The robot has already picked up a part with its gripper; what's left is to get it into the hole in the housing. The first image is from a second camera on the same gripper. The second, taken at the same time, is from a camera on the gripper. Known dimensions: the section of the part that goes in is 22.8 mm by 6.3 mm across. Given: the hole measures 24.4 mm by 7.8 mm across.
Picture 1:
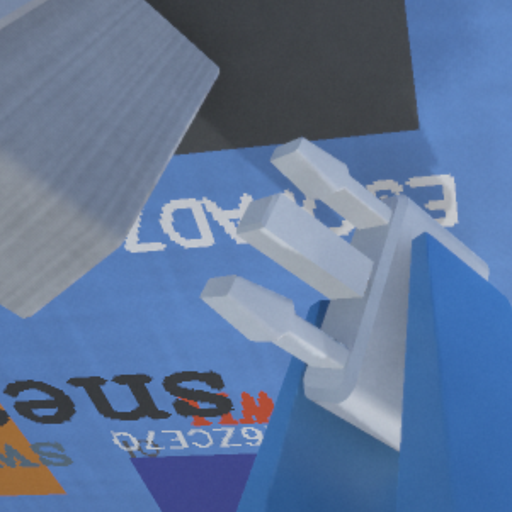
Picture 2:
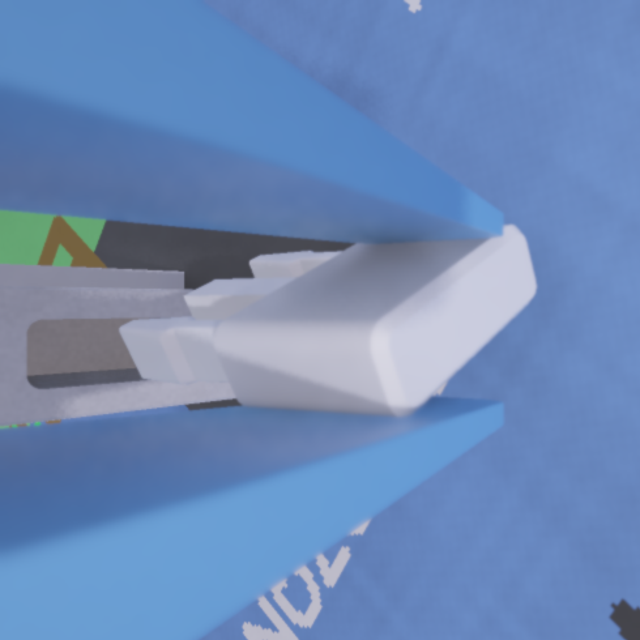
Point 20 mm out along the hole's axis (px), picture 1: (271, 271)
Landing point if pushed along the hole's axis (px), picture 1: (172, 144)
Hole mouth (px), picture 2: (137, 349)
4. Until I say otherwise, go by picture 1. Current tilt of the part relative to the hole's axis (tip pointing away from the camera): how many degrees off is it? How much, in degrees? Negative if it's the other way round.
-1
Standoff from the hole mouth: 12.4 mm
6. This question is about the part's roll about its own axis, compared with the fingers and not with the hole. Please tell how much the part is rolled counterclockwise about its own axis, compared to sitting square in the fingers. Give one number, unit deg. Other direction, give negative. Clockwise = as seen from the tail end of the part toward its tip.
26
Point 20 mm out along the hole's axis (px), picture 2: (245, 357)
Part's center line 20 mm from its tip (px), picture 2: (338, 311)
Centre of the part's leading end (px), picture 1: (255, 211)
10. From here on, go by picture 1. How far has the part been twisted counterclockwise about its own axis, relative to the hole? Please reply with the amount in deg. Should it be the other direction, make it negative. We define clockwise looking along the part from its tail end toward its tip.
25
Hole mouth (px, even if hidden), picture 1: (142, 171)
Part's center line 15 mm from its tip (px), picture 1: (344, 276)
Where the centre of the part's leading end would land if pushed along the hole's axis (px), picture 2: (142, 310)
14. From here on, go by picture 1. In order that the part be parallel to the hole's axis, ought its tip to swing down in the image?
No
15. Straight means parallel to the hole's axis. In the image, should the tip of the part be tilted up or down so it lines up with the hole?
up
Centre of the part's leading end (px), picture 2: (207, 312)
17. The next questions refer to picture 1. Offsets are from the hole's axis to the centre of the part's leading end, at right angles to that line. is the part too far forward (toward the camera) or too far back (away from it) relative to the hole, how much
too far forward, 2.7 mm
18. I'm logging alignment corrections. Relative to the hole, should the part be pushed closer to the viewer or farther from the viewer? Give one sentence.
It should be pushed farther from the viewer.
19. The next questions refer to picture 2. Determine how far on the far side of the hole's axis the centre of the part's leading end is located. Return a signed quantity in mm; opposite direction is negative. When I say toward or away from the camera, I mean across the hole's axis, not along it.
0.3
